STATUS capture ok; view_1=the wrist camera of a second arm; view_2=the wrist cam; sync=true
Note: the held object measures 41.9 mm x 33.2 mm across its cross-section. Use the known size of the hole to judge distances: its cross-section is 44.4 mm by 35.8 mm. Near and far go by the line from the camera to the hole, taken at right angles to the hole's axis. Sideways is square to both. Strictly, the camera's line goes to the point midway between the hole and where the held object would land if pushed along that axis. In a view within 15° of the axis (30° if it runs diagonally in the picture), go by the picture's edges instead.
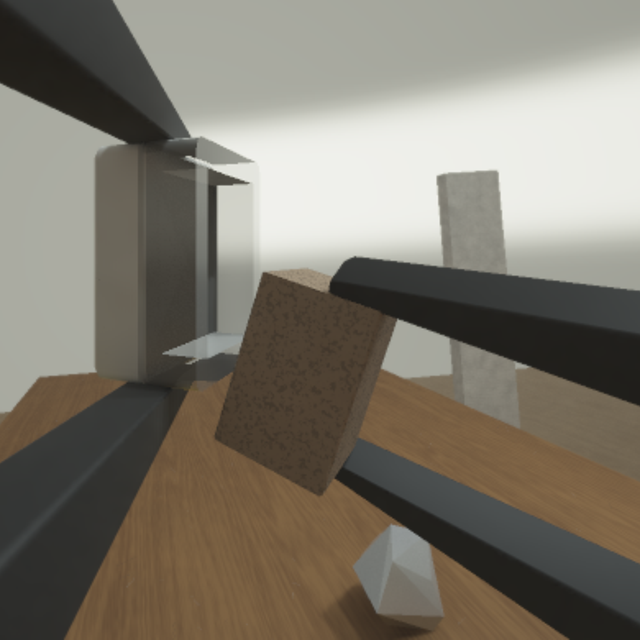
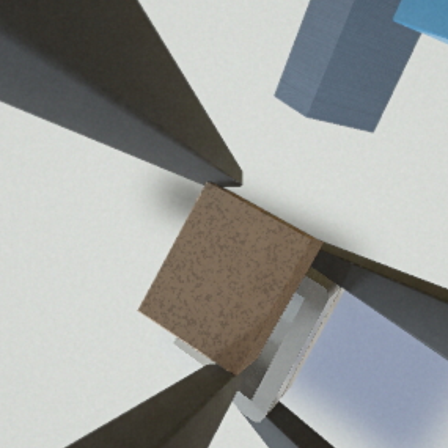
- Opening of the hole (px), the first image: (233, 261)
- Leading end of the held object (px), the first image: (262, 345)
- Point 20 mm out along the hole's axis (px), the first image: (310, 262)
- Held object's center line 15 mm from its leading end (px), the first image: (318, 369)
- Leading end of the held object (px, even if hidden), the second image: (245, 274)
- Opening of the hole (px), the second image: (233, 322)
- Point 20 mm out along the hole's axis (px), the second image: (204, 343)
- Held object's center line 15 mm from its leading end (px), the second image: (232, 275)
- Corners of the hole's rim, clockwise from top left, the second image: (215, 243), (304, 298), (251, 400), (173, 343)
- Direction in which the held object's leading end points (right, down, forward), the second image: [0.27, 0.04, 0.96]
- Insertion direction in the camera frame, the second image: [0.46, -0.17, 0.87]
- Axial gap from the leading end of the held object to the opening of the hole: 7.5 mm
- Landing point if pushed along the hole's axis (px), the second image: (255, 268)
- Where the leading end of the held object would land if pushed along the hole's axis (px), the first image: (234, 343)
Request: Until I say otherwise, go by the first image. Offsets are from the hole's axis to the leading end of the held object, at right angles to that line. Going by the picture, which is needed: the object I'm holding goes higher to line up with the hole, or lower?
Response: higher
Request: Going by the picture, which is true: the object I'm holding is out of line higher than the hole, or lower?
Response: lower
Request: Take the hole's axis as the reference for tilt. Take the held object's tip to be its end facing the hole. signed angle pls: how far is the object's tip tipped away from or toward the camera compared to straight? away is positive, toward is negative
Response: +3°
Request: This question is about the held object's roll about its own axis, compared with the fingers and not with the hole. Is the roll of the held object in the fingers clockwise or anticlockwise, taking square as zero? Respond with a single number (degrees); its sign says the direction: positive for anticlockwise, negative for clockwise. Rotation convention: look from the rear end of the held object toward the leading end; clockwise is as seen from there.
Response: -30
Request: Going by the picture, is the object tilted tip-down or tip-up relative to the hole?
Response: tip-up
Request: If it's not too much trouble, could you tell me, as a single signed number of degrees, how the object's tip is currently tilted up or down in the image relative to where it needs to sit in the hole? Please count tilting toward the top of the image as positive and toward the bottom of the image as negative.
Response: +17°
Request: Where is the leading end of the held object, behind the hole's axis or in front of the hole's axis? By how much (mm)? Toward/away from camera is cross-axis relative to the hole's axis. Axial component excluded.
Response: 3.7 mm behind
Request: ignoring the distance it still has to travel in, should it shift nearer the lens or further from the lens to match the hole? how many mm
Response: nearer the lens, 3.7 mm
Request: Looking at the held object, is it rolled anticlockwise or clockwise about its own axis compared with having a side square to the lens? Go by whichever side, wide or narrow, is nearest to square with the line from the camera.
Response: Anticlockwise
